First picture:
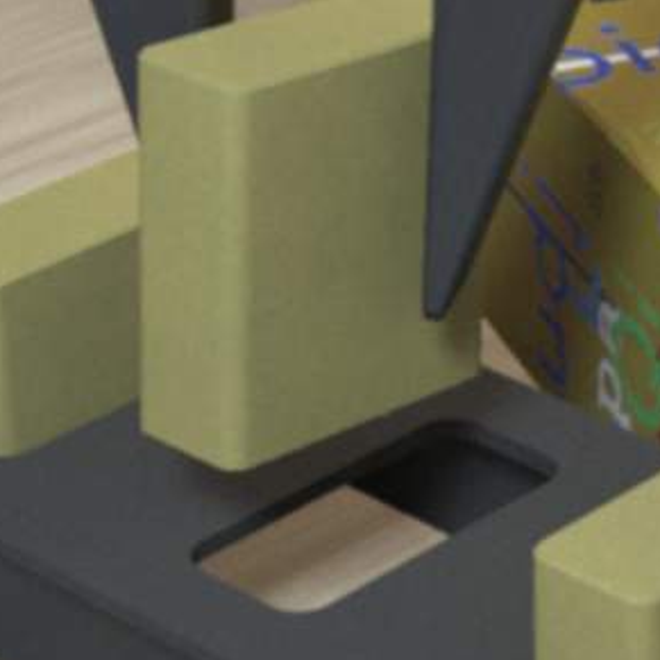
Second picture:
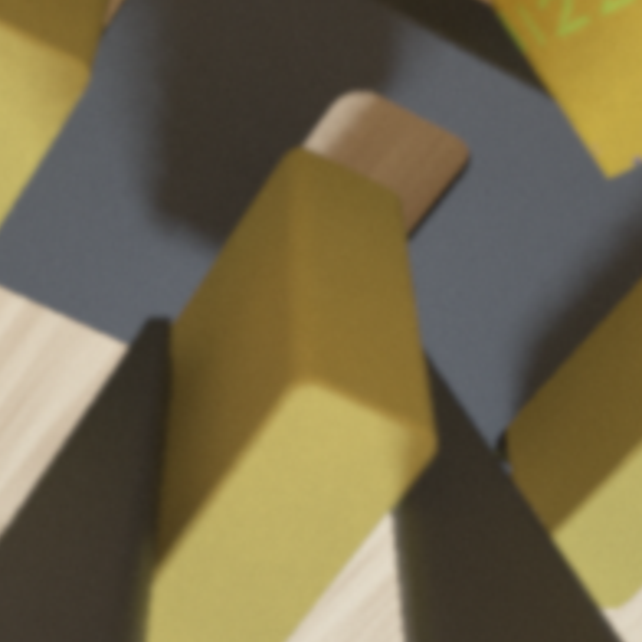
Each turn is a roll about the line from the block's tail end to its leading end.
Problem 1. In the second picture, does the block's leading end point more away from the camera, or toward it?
Away
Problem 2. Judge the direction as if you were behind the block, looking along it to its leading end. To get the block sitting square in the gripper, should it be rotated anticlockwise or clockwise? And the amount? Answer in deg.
30° anticlockwise
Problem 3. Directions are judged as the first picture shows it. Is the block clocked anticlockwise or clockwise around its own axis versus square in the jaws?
Clockwise
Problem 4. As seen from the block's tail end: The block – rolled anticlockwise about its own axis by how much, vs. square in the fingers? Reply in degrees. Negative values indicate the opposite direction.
-30
